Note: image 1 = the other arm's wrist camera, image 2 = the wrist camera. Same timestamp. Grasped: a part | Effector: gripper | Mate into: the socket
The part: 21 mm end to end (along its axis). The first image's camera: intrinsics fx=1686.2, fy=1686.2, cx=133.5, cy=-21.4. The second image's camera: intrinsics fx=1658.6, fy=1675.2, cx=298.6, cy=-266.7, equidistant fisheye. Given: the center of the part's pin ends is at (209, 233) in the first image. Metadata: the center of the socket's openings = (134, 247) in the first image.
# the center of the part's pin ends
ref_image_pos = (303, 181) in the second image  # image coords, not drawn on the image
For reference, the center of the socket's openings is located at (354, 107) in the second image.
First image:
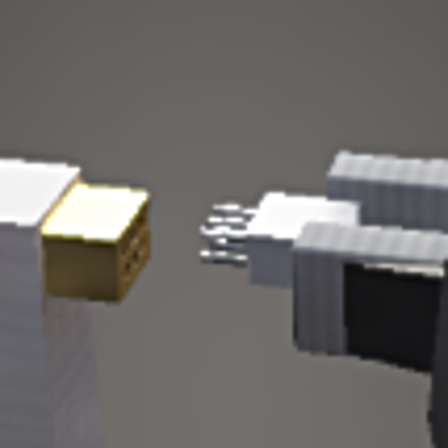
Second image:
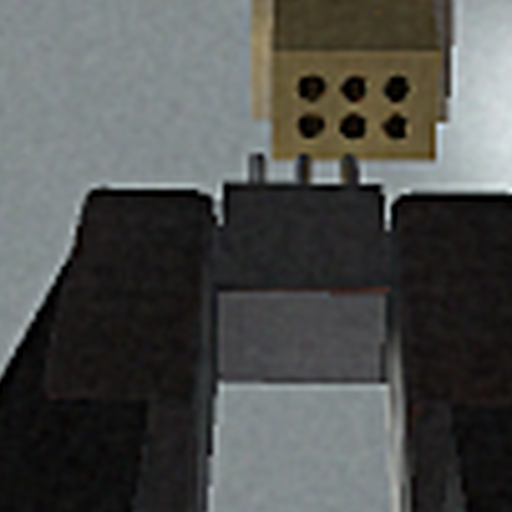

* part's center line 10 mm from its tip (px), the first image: (278, 240)
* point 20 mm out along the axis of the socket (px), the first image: (271, 263)
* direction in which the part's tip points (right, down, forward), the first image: [-0.95, -0.05, 0.32]
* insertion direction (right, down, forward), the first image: [-0.95, -0.05, 0.32]
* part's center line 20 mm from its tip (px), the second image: (301, 331)
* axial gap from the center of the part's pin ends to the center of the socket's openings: 9.9 mm
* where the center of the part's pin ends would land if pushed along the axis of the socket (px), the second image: (304, 120)
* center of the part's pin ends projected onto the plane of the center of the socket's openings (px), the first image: (142, 226)
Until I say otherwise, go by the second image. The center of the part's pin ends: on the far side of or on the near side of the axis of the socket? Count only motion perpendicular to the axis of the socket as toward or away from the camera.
far side
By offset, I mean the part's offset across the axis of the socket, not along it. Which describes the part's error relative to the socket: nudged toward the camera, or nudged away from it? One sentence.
It's nudged away from the camera.
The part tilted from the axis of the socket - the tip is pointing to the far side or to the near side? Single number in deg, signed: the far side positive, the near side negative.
0
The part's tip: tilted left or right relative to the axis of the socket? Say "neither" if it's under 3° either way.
neither
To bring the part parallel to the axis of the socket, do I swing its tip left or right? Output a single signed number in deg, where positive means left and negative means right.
0
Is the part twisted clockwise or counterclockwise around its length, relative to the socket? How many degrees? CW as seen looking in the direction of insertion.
0°
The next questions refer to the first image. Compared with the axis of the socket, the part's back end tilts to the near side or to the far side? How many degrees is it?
0°
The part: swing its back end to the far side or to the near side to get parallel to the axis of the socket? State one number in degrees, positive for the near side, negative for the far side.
0
